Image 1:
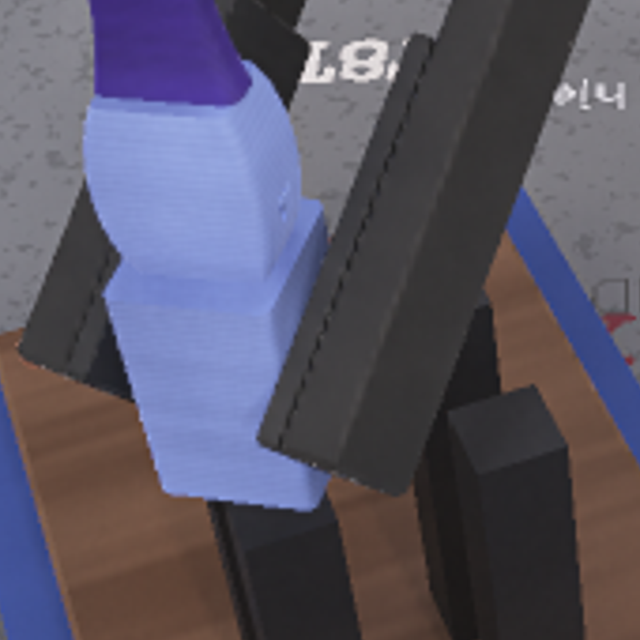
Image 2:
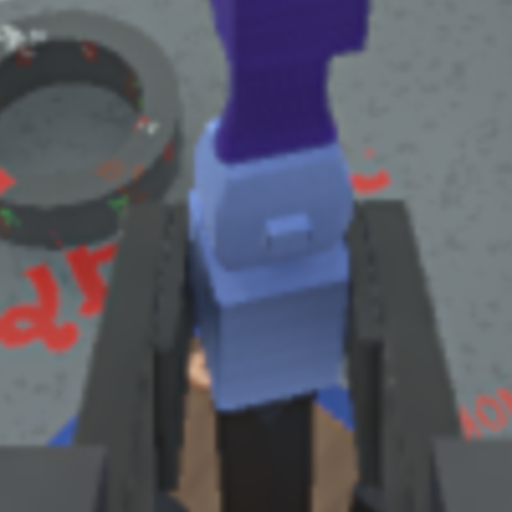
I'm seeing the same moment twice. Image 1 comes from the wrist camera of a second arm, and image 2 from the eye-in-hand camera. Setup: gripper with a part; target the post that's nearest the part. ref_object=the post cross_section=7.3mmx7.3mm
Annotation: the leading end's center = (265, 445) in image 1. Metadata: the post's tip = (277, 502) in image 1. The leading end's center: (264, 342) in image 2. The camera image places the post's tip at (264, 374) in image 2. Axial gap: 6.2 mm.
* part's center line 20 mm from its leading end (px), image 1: (211, 236)
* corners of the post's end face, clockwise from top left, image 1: (218, 484), (310, 454), (338, 520), (243, 551)
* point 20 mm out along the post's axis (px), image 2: (262, 263)
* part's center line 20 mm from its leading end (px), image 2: (270, 225)
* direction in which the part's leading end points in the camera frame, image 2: [-0.04, 0.70, 0.71]
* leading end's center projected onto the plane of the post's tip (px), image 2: (264, 375)
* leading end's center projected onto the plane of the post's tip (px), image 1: (277, 501)

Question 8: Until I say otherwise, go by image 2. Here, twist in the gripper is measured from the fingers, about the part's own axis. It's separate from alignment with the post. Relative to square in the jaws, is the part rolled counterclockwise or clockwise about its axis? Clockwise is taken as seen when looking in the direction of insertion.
counterclockwise

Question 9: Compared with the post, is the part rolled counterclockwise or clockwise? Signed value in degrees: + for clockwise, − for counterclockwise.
35

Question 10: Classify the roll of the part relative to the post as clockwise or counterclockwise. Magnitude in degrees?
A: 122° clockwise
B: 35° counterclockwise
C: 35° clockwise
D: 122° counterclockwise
C

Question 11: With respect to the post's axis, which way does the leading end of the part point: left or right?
left

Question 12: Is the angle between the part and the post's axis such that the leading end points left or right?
left

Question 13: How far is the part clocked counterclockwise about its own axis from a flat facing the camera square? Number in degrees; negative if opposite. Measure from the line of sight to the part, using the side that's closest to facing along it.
17
